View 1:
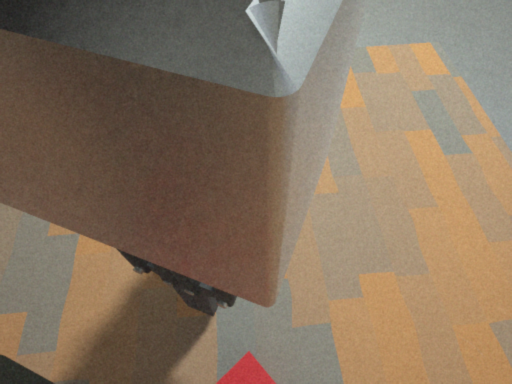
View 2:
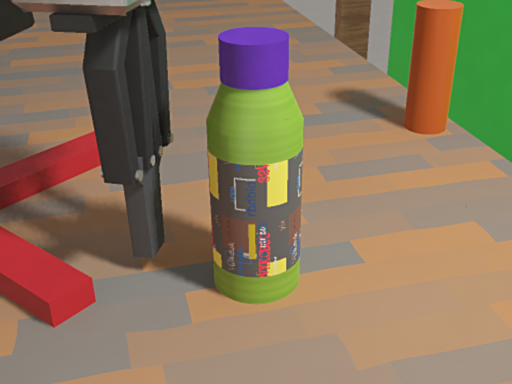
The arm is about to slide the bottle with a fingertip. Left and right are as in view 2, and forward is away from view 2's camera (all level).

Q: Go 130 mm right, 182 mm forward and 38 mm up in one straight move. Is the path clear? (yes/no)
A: yes
